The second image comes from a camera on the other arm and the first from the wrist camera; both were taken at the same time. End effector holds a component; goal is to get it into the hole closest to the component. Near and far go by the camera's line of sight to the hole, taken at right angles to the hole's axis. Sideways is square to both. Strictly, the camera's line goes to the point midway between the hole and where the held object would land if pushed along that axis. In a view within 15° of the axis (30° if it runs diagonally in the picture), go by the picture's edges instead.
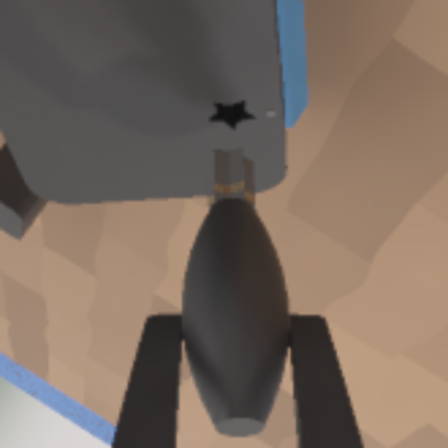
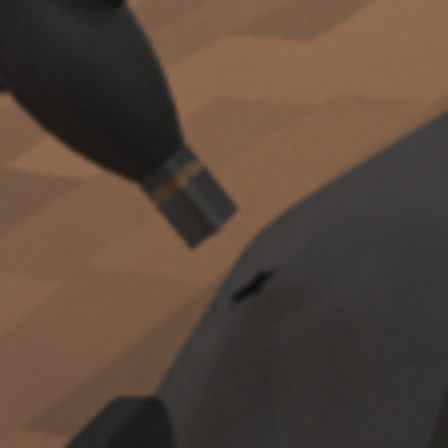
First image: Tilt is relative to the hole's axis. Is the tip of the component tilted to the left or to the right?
The tip is tilted to the left.

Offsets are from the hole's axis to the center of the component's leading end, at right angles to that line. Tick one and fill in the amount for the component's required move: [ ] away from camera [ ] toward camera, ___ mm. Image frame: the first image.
Toward camera, 1.4 mm

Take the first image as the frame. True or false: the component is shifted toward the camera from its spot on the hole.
False
